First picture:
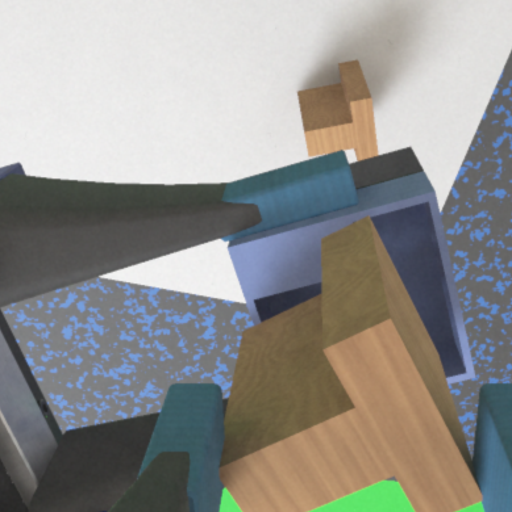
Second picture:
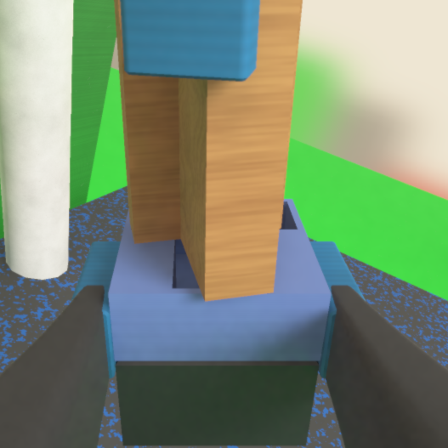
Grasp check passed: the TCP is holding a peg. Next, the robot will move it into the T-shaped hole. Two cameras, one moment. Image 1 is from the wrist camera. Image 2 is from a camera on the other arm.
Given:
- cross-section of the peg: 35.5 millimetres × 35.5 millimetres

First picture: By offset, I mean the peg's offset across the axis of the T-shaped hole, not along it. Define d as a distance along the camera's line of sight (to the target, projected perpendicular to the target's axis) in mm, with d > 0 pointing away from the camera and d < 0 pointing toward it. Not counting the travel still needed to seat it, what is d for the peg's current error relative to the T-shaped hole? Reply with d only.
1.2

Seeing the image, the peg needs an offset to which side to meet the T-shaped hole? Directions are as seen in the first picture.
The right

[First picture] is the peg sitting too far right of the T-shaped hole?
no

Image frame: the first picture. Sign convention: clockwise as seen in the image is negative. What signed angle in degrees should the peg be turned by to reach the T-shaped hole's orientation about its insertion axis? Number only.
-12
